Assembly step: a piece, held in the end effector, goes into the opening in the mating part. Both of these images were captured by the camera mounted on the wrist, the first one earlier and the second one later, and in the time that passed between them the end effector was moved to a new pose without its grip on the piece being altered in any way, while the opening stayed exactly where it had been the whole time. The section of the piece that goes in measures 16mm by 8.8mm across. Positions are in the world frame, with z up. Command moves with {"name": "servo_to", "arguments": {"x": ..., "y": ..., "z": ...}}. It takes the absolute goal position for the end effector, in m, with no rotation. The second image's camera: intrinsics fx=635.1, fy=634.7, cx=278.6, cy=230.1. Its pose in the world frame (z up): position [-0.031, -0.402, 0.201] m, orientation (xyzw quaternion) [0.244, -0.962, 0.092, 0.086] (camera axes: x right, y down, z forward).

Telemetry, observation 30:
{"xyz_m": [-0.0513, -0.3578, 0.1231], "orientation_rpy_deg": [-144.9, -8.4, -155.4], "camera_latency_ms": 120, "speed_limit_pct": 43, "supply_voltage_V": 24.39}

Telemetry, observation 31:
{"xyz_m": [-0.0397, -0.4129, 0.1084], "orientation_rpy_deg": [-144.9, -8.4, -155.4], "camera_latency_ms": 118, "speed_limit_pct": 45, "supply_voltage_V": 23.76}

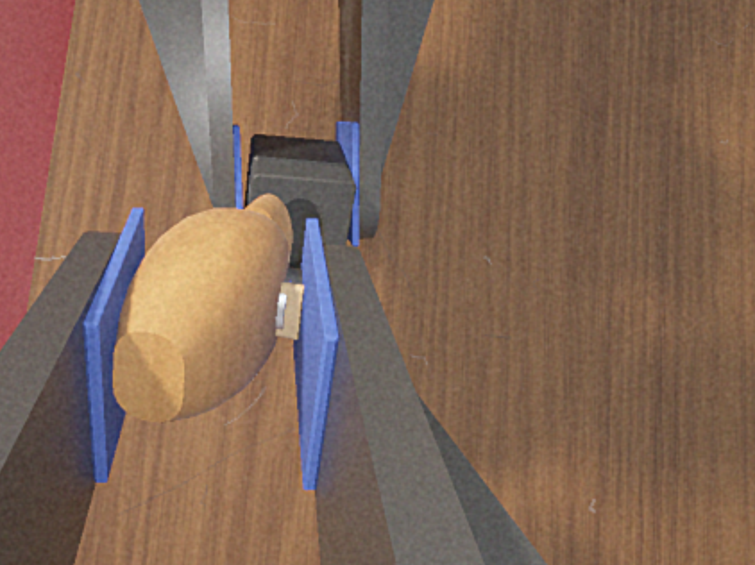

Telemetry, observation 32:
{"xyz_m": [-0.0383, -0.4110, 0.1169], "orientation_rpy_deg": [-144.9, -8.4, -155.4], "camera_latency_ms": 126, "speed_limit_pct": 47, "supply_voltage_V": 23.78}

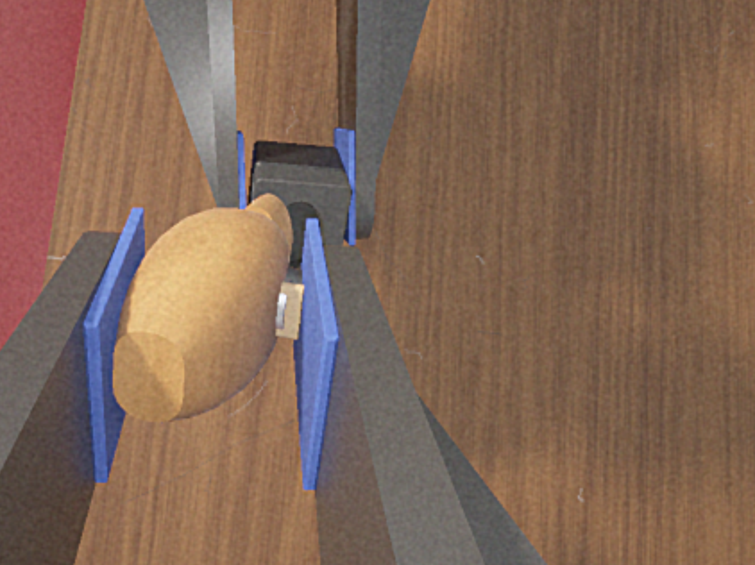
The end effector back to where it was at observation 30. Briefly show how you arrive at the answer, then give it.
Now at [-0.0383, -0.4110, 0.1169]
Move by [-0.0130, 0.0532, 0.0062]
x: -0.0383 - 0.0130 = -0.0513
y: -0.4110 + 0.0532 = -0.3578
z: 0.1169 + 0.0062 = 0.1231
Answer: {"name": "servo_to", "arguments": {"x": -0.0513, "y": -0.3578, "z": 0.1231}}

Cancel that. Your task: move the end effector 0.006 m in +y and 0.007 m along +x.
{"name": "servo_to", "arguments": {"x": -0.0313, "y": -0.4050, "z": 0.1169}}
